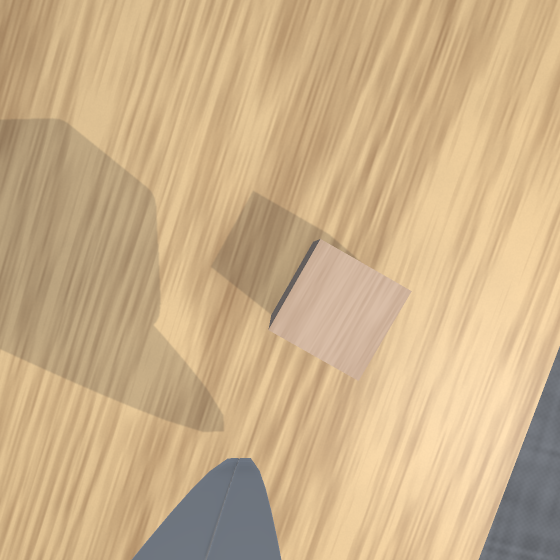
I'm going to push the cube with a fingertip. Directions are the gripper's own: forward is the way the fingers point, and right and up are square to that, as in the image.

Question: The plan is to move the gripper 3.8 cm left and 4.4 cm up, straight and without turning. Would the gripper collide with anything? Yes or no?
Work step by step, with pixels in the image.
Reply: Path of the gripper's tip: (239, 465) to (133, 349)
Height above the table: 1.6 cm to 1.6 cm
Nothing is in the way.
Answer: No
